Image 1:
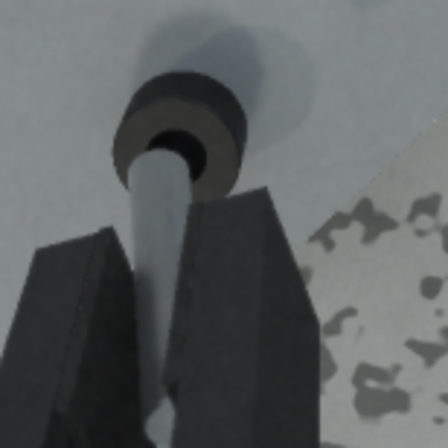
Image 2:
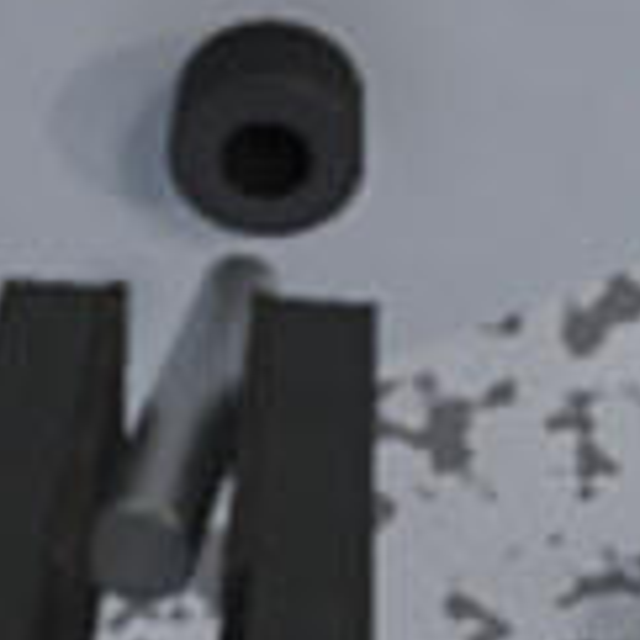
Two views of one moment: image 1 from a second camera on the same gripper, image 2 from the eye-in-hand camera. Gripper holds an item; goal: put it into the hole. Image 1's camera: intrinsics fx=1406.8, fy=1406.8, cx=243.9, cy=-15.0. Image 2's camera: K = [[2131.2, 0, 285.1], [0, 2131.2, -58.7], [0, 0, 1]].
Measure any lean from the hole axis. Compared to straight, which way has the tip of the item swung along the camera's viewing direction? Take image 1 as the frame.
Toward the camera
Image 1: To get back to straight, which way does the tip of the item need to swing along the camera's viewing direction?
Away from the camera
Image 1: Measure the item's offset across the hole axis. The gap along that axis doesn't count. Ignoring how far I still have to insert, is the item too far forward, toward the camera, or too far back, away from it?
It's too far forward.
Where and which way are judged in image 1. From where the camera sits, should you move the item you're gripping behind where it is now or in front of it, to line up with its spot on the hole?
Behind
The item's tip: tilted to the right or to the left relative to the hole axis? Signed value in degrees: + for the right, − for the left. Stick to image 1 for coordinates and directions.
-14.2
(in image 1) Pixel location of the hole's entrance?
[176, 157]
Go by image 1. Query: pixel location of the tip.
[158, 172]
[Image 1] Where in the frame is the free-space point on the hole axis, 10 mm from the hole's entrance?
[164, 194]
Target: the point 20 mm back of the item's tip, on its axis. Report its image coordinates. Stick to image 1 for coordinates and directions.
[168, 289]
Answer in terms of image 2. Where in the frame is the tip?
[243, 294]
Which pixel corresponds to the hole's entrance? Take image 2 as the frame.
[266, 160]
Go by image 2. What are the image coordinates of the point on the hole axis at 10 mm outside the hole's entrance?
[261, 234]
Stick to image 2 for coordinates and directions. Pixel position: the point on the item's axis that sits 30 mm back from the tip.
[166, 485]
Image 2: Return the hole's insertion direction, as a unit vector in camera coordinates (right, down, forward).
[0.03, -0.48, 0.88]
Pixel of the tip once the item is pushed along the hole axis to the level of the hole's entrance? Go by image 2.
[250, 199]
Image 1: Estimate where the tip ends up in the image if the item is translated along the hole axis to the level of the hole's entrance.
[174, 127]
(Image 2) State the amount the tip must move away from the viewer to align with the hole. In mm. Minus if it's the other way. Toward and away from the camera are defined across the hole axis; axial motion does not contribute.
-4.0
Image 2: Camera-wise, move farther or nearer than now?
Nearer
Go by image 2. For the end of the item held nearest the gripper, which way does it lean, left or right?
left
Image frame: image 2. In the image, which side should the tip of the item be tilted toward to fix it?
Left
